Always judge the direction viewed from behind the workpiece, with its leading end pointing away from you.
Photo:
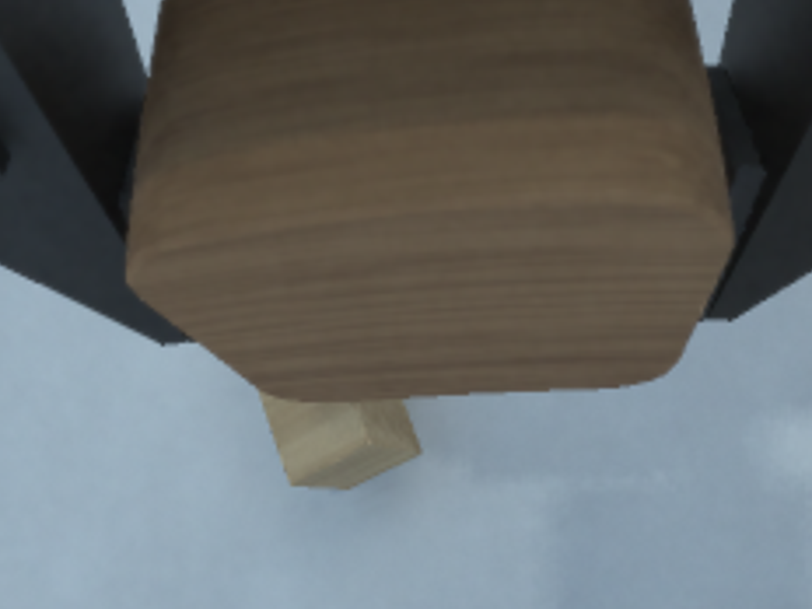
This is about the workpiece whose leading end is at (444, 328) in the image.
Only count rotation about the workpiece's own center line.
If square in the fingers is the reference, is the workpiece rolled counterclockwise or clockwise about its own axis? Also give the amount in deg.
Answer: clockwise, 6 deg
